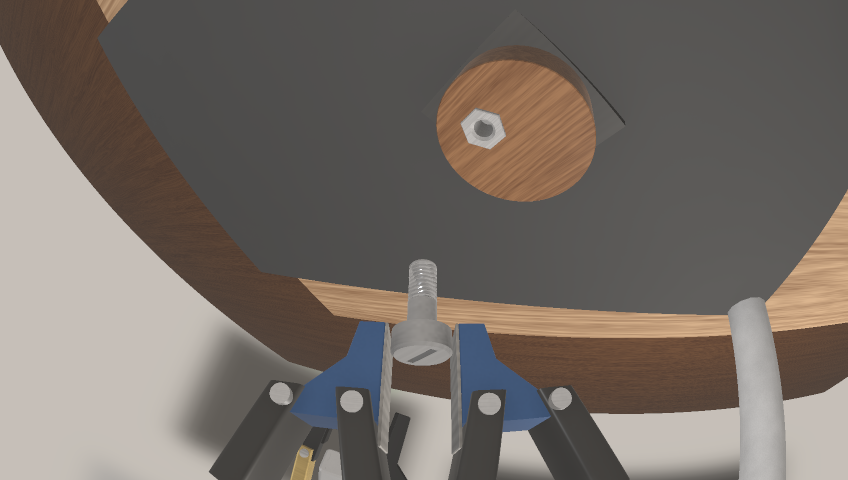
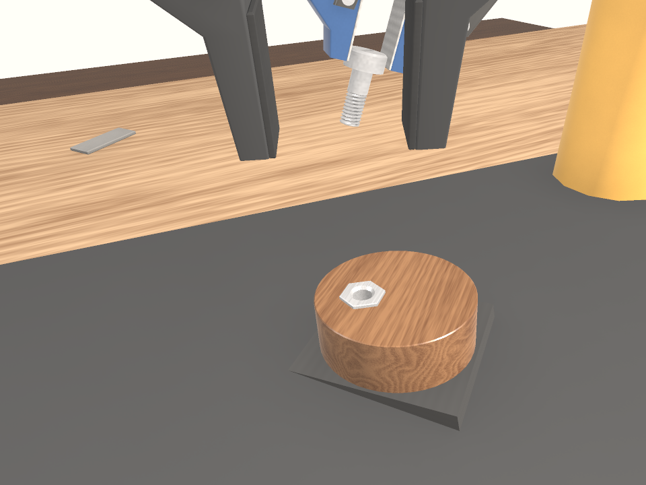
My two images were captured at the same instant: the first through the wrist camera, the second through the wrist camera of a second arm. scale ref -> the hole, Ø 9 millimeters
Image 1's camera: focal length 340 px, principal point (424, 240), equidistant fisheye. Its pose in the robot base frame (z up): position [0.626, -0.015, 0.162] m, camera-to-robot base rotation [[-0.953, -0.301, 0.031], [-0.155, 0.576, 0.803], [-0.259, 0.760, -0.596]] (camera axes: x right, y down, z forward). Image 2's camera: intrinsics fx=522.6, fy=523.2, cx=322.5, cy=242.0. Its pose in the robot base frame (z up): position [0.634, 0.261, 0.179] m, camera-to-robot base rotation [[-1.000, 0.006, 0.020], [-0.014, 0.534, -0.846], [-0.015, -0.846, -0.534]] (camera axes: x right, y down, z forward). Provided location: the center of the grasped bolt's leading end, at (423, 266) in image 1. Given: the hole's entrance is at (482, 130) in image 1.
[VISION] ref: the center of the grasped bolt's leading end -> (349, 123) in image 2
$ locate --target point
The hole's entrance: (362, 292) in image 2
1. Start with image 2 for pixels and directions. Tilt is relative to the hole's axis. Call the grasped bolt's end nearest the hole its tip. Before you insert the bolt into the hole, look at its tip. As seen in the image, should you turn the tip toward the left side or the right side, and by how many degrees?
The right side, 19 degrees
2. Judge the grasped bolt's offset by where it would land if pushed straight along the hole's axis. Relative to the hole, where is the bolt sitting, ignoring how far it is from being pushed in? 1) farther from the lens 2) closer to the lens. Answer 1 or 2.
2
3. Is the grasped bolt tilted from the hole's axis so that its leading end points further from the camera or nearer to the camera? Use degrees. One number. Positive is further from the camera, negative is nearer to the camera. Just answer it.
-3
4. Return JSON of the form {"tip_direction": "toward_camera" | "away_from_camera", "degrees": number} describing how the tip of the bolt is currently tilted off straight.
{"tip_direction": "toward_camera", "degrees": 3}
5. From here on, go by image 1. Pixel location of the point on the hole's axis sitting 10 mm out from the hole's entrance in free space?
(478, 140)
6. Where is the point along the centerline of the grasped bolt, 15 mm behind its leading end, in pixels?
(422, 312)
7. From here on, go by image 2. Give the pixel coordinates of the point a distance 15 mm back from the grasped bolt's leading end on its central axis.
(359, 84)
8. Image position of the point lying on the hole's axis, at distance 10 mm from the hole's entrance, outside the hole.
(360, 274)
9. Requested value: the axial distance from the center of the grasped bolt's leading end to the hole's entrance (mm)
80.2
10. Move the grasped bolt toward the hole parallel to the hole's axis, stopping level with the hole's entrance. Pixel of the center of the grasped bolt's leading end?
(363, 293)
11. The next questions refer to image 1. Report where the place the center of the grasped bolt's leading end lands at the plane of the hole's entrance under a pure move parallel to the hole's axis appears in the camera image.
(483, 131)
